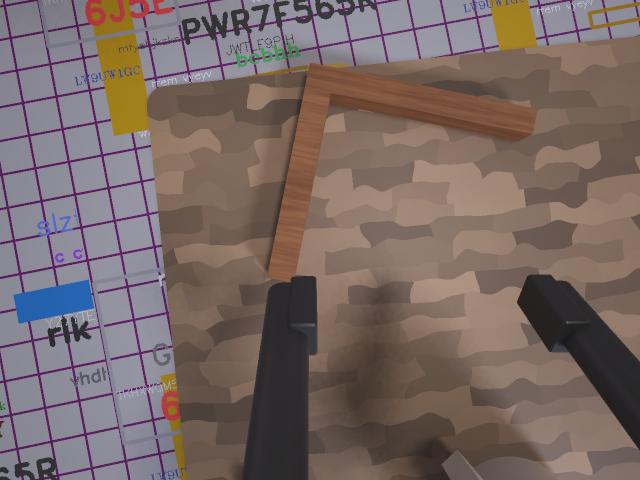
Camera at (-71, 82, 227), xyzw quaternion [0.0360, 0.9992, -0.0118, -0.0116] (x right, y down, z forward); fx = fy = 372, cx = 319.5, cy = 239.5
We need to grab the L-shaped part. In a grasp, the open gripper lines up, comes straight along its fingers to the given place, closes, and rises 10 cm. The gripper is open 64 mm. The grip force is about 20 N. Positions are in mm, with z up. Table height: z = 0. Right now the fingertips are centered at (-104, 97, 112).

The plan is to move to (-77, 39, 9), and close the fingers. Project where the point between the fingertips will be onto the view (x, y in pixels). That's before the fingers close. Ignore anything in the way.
(315, 176)

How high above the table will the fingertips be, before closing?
9 mm

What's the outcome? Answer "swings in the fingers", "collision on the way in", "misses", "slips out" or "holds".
holds

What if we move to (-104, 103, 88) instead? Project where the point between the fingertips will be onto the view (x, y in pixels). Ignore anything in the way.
(402, 299)

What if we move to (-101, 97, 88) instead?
(393, 285)

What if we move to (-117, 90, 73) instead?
(422, 261)

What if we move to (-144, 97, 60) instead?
(474, 270)

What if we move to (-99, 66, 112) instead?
(396, 193)

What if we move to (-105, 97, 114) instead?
(425, 290)

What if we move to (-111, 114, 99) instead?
(432, 334)

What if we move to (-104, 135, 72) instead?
(398, 370)
